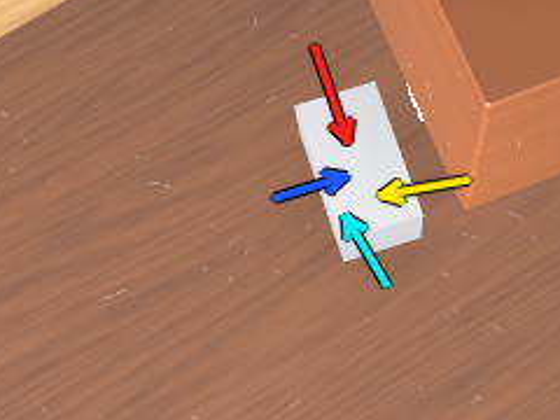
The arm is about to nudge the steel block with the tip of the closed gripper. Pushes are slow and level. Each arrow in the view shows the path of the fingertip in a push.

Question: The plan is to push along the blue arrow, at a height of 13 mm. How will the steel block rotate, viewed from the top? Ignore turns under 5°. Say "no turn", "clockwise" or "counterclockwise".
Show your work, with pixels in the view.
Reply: The push goes from [275, 198] to [345, 176].
In the view, it goes mostly right.
The center of mass is at [359, 173].
The push's line passes through the center of mass.
Pushing right, through the center of mass, slides it with almost no turn.
Answer: no turn
